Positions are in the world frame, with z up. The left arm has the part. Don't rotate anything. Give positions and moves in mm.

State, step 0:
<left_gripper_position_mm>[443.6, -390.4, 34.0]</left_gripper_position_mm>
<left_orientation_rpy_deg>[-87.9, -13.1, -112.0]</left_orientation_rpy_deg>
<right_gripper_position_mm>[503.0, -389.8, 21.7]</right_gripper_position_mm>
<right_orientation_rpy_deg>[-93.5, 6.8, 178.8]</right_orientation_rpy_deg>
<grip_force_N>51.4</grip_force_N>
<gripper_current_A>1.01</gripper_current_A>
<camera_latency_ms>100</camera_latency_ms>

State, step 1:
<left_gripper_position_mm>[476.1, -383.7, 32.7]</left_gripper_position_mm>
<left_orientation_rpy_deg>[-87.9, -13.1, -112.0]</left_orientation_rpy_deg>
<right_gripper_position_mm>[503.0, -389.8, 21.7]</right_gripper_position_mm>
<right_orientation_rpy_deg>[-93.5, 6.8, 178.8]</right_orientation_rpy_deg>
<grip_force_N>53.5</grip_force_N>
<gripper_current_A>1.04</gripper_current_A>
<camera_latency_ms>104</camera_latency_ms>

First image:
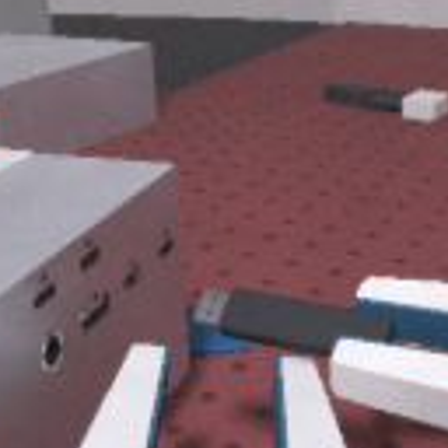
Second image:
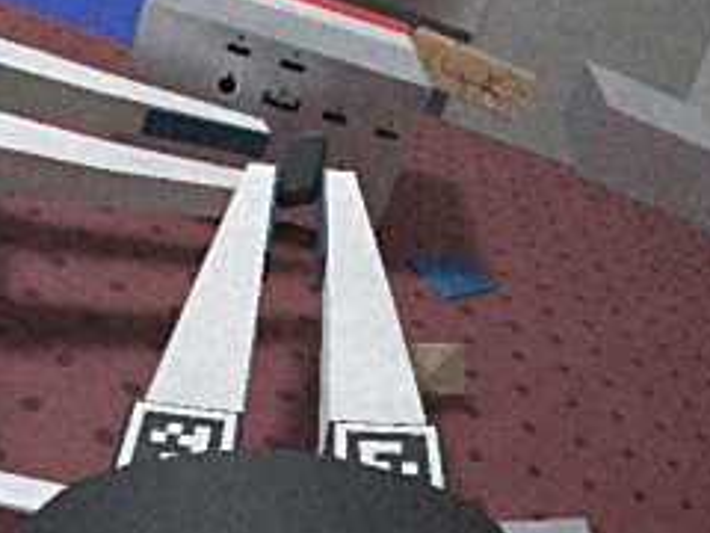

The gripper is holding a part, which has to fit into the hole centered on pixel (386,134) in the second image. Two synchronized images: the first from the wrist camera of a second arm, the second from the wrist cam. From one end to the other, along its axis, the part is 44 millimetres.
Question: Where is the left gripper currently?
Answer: [476.1, -383.7, 32.7]
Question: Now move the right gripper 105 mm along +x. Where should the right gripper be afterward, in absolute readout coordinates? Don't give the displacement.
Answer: [608.0, -389.8, 21.7]
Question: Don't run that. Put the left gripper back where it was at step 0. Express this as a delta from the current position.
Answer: [-32.5, -6.7, 1.3]
